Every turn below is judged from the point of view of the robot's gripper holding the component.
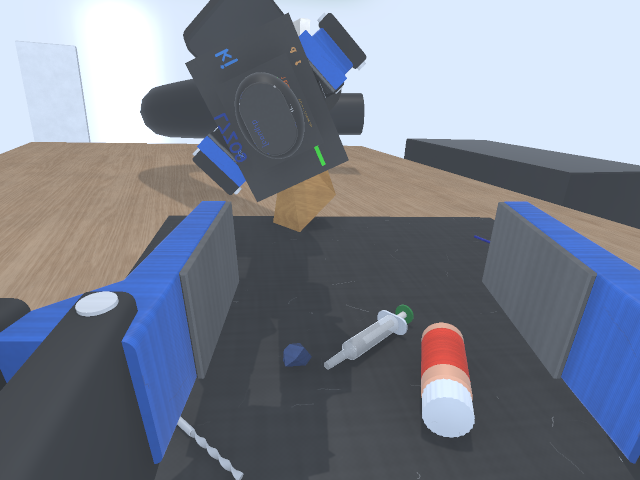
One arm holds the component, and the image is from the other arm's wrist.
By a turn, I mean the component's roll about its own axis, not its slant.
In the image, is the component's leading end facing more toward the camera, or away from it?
toward

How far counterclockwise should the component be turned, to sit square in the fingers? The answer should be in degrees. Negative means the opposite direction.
-20
